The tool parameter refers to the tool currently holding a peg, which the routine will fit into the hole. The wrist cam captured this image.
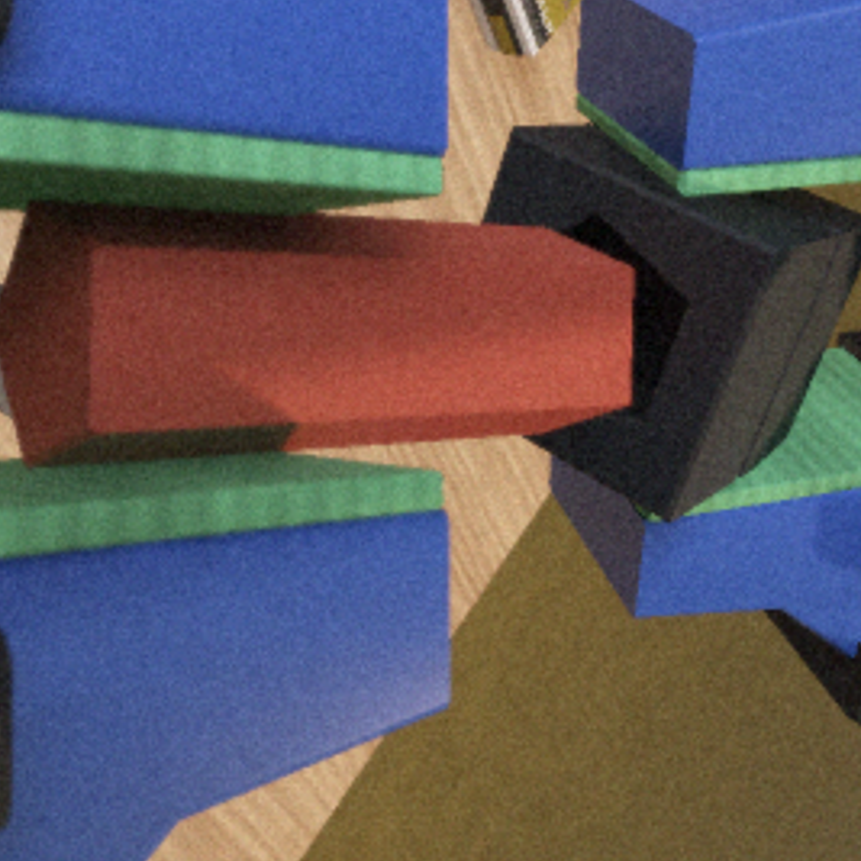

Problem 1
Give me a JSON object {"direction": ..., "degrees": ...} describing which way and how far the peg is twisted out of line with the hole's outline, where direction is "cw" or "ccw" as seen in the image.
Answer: {"direction": "ccw", "degrees": 25}
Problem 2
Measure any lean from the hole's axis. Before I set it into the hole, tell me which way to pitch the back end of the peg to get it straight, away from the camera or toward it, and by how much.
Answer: Toward the camera by 14°
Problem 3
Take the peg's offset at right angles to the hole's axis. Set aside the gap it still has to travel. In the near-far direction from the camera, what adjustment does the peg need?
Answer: Move it farther from the camera.
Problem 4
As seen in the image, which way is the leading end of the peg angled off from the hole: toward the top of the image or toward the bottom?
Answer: bottom
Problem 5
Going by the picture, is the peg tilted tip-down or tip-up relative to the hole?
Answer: tip-down
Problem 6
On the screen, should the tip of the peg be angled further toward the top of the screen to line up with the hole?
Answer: Yes
